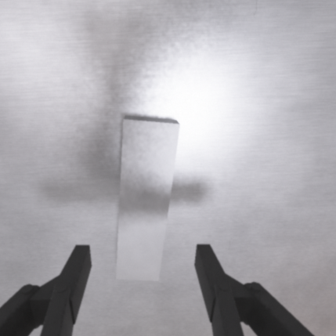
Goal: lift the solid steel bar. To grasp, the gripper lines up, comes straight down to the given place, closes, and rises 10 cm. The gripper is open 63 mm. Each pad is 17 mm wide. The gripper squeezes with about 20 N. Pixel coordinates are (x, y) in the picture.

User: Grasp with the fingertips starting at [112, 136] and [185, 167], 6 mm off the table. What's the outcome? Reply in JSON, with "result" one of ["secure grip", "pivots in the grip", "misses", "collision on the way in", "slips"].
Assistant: {"result": "pivots in the grip"}
